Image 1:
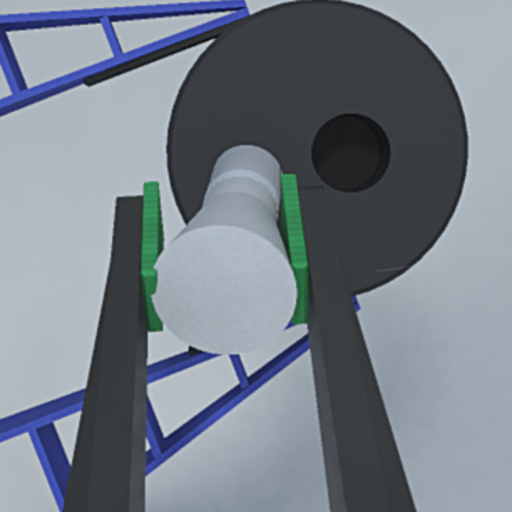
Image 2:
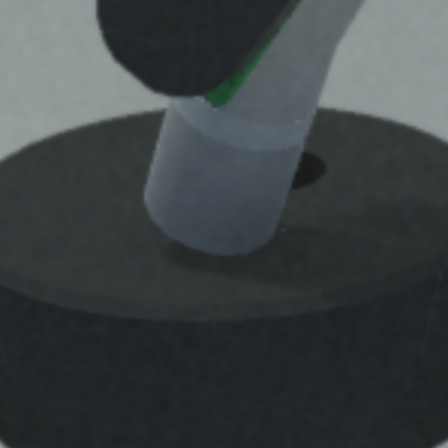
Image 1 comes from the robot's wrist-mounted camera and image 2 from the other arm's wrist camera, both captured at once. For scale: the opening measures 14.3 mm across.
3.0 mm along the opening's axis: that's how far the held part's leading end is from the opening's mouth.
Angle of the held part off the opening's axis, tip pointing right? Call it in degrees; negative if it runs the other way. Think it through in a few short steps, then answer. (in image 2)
Tip at (209, 213)
10 mm back along its center line: (236, 126)
If it were straight, that would be at (203, 111)
The difference has a component of 32.2 px right
At about 11.2 px/mm, that's 32.2 / 11.2 = 2.9 mm
Its rear end leans asin(2.9 / 10) = 17° that way, so its tip points left
Answer: -17
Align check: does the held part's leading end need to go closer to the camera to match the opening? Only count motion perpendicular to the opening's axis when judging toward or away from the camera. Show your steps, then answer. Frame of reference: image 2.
Tip at (209, 213), opening at (257, 169)
Gap along the axis ≈ 3.0 mm
Pushed straight in, it lands at (211, 242)
Its miss has a component of 71.6 px closer to the camera
Scale that way ≈ 3.88 px/mm
Offset = 71.6 / 3.88 = 18.5 mm
Answer: no
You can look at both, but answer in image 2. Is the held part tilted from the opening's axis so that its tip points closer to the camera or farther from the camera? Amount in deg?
farther, 14 degrees
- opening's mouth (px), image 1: (350, 153)
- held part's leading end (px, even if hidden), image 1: (247, 176)
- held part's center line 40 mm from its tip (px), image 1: (225, 282)
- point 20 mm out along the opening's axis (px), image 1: (361, 153)
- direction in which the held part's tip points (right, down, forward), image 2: [-0.31, 0.73, 0.61]
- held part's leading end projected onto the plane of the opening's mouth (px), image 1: (247, 176)
